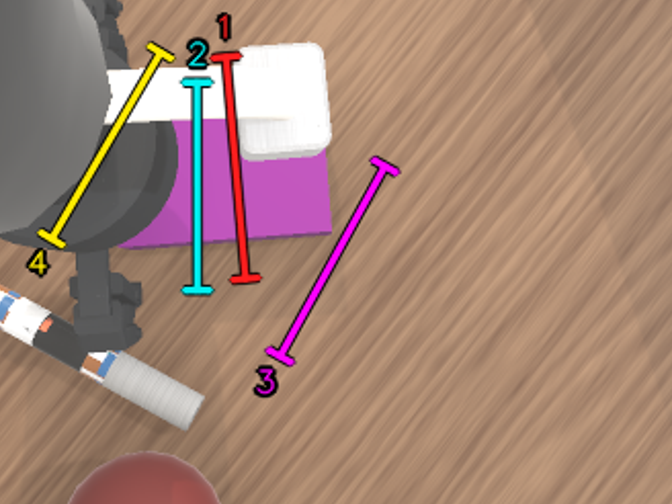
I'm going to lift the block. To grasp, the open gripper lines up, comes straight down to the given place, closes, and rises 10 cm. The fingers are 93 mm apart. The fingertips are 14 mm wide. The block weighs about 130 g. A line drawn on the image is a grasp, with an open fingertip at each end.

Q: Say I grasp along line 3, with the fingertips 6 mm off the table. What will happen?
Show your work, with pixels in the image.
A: Open fingertips: (280, 356) and (384, 166)
Way in: clear.
The fingers overlap it by 26 mm from their tips.
They only catch its edge, so the first finger pushes it aside.
Answer: A finger catches its edge, and pushes it aside.
